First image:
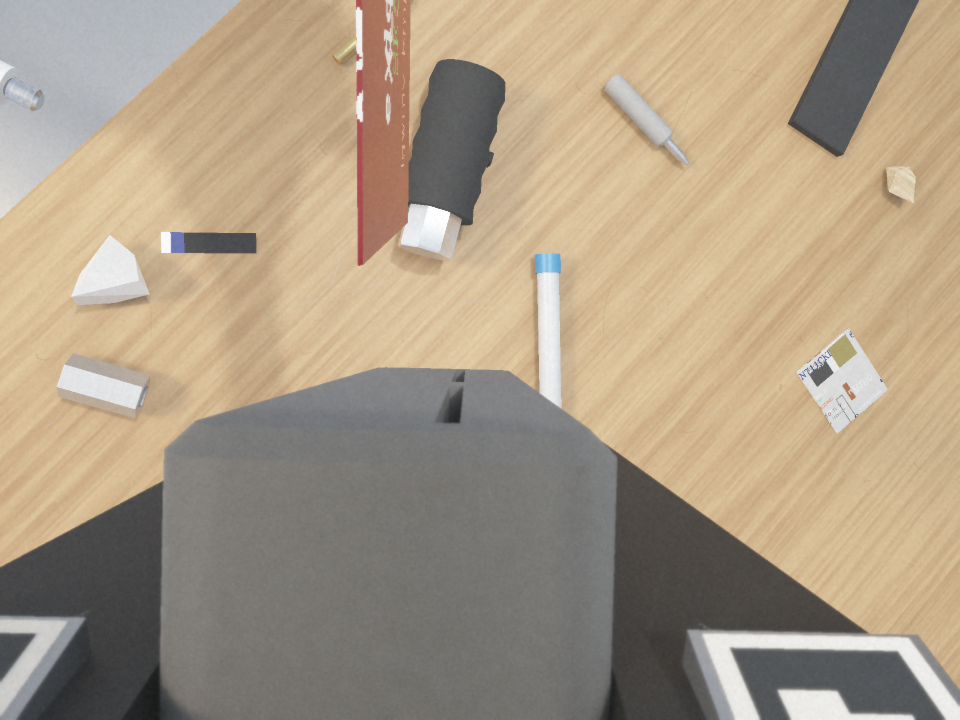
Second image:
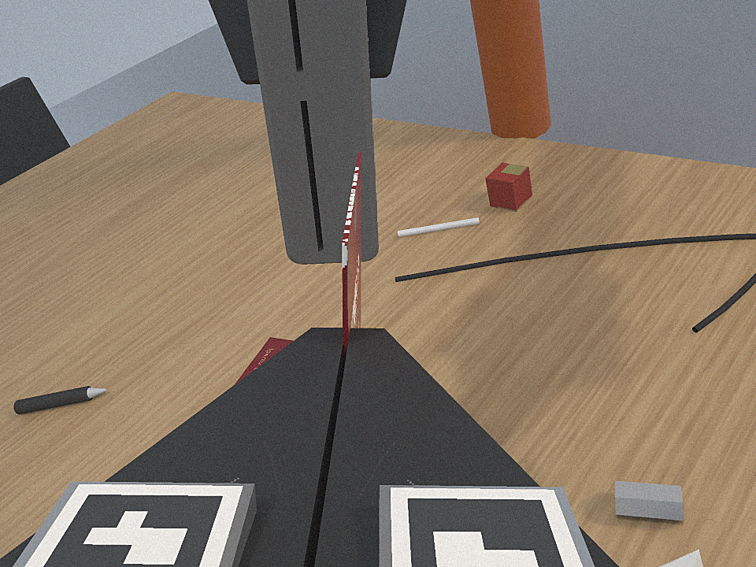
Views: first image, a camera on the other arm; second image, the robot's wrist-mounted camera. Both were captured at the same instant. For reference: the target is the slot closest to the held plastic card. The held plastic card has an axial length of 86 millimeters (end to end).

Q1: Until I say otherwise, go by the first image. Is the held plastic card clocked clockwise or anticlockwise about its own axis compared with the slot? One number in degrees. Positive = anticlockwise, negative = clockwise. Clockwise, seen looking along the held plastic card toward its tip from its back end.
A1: -3.4
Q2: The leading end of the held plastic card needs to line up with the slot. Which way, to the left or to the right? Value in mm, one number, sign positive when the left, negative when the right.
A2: -14.5
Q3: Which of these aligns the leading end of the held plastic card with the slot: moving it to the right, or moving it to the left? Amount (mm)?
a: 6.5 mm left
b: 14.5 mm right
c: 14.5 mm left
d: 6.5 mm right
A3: b
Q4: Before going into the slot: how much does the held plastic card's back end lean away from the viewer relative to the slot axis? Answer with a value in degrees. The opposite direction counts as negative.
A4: -15.7
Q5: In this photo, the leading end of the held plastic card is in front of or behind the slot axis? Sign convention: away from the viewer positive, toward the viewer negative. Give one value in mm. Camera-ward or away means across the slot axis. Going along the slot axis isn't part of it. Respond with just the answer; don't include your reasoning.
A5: +8.0
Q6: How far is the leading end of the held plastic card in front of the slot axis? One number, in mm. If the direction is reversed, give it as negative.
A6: -8.0
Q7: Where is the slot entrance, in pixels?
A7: [459, 374]
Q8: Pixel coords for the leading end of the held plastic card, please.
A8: [386, 241]
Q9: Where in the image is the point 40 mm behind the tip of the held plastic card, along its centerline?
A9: [387, 21]
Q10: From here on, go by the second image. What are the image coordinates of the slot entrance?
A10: [313, 182]
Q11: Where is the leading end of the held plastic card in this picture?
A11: [359, 241]
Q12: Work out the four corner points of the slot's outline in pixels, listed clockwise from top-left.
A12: [300, 102], [306, 102], [323, 250], [318, 251]
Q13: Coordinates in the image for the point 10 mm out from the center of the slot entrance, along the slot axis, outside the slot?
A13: [311, 197]
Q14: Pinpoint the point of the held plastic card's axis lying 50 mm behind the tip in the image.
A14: [353, 307]
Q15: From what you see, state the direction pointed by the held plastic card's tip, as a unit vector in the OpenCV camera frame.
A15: [0.00, -0.36, 0.93]
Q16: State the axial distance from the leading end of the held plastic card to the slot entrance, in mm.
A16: 25.4 mm
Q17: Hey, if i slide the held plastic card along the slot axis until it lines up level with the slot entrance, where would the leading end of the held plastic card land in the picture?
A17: [359, 199]
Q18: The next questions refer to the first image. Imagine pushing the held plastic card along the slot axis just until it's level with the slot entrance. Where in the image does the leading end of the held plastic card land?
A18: [383, 371]
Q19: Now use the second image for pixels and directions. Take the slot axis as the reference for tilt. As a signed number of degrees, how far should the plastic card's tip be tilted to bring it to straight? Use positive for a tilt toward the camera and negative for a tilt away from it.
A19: +15.5°
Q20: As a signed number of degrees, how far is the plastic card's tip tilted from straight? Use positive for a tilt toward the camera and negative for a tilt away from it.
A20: -15.5°
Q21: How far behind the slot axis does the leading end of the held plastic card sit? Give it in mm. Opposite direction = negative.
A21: +5.1
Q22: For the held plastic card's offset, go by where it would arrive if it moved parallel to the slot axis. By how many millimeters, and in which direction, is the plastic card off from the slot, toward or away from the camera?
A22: 5.1 mm away from the camera
